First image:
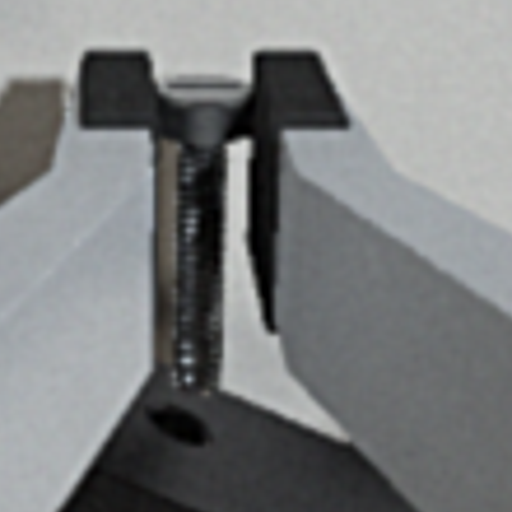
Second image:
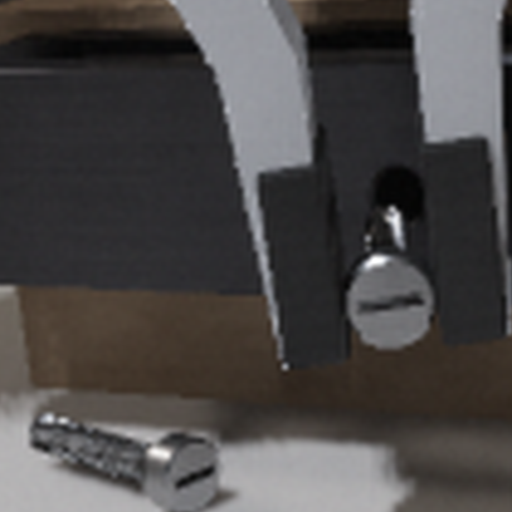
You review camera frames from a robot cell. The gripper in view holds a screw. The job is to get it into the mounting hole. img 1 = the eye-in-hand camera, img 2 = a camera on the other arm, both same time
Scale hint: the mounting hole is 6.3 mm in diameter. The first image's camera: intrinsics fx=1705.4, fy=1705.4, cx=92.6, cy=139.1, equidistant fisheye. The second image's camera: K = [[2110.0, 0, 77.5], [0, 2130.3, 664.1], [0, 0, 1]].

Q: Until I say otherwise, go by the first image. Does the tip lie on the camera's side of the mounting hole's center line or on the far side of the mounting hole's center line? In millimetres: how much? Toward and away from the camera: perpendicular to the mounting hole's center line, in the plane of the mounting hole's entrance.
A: far side, 2.4 mm
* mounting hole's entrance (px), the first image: (179, 424)
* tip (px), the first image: (197, 383)
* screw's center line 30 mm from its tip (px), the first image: (204, 87)
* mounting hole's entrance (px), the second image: (398, 197)
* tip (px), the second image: (386, 227)
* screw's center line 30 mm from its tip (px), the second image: (390, 302)
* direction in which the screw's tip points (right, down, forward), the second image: [0.12, -0.43, 0.89]
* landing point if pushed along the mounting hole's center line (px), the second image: (399, 218)
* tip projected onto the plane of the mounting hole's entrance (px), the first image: (180, 412)
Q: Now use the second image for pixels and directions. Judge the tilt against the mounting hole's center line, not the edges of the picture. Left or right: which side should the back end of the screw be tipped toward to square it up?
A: Left
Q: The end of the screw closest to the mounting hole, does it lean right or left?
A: It leans left.
